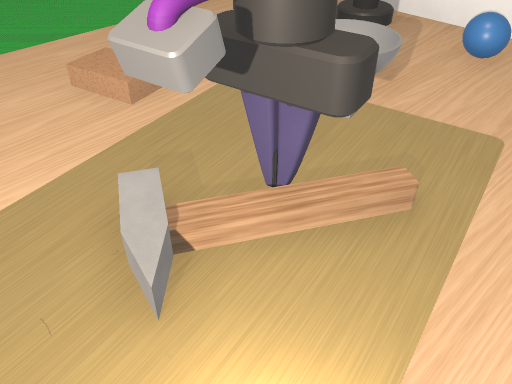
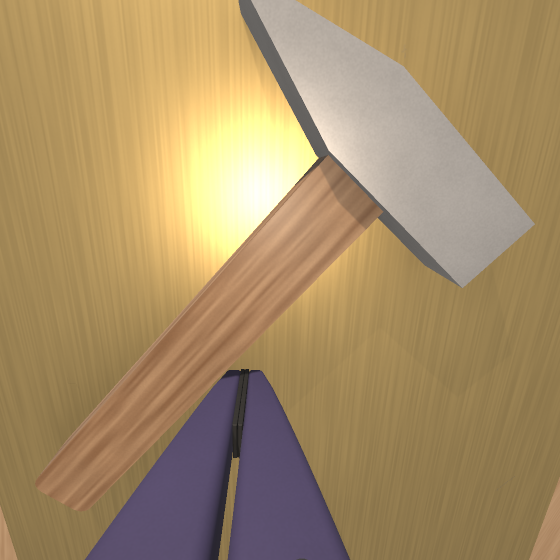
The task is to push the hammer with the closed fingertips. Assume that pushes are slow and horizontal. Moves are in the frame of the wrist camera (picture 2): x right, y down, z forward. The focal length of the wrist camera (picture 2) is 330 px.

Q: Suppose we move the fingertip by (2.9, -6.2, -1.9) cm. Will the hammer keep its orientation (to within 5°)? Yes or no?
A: No

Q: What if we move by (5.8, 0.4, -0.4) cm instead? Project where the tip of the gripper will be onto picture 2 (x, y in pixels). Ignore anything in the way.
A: (379, 394)

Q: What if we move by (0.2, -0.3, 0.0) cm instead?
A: (250, 376)
